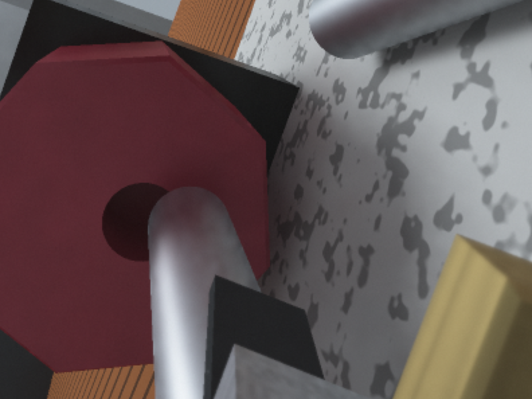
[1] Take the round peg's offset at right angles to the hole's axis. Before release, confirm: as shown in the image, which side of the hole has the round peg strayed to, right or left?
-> Right
